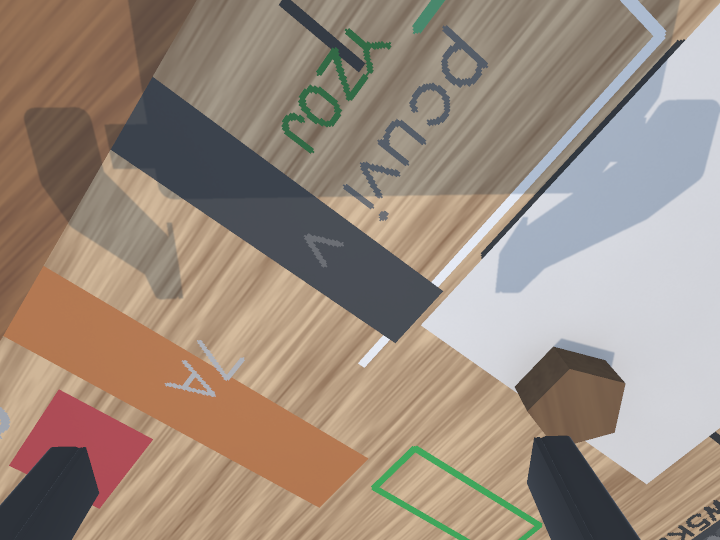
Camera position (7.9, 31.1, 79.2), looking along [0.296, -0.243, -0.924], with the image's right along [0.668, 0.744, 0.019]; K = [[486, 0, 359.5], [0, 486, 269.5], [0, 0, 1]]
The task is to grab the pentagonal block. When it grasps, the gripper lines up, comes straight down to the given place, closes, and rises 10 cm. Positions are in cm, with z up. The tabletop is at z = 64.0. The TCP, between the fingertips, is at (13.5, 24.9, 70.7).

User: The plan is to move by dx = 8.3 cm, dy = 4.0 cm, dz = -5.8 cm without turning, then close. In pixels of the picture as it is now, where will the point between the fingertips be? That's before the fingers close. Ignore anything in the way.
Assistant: (558, 414)

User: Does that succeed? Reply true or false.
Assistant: true

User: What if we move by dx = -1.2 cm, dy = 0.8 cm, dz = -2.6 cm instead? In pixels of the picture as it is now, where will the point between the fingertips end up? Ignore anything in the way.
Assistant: (309, 350)
